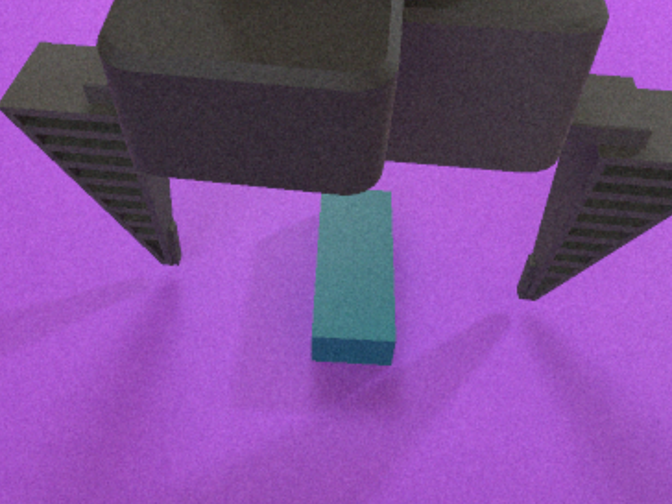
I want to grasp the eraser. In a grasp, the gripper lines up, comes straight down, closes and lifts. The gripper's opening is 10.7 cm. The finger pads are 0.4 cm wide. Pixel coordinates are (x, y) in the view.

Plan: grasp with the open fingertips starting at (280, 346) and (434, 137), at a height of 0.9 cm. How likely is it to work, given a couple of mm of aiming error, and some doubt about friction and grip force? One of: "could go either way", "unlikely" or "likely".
could go either way
